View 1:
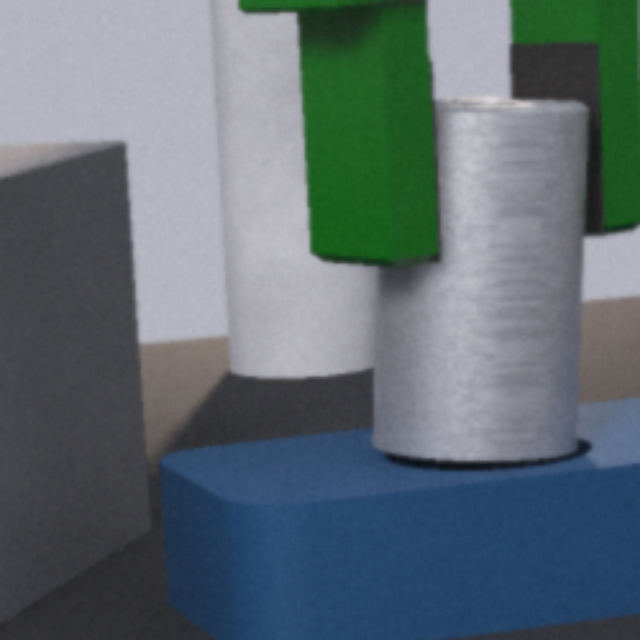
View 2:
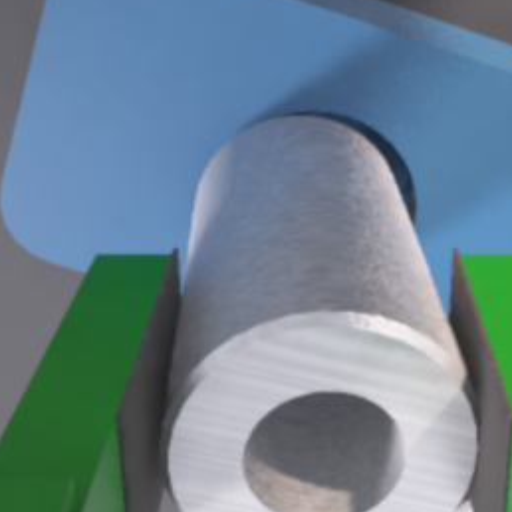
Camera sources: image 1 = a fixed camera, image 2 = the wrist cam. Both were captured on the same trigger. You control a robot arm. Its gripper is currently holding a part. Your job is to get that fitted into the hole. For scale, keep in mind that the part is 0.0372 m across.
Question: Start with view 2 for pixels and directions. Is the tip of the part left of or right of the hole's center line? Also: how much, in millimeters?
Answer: 3 mm left
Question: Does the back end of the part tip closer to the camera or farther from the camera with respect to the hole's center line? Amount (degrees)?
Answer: 0.7° farther
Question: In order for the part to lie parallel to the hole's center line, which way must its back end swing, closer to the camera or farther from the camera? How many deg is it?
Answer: 0.7° closer
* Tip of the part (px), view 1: [474, 445]
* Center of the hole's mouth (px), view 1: [488, 450]
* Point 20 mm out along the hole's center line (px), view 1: [484, 342]
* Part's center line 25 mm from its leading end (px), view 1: [478, 308]
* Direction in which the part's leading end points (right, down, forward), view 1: [0.00, 0.98, 0.20]
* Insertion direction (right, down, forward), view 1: [0.07, 0.97, 0.23]
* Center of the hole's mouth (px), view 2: [314, 208]
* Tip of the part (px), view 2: [297, 211]
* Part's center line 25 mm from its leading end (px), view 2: [305, 284]
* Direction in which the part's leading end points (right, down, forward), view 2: [-0.07, -0.33, 0.94]
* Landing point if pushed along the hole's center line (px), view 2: [297, 208]
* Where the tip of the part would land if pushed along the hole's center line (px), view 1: [475, 453]
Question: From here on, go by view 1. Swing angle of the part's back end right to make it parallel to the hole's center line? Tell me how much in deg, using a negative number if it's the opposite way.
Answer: -3.6
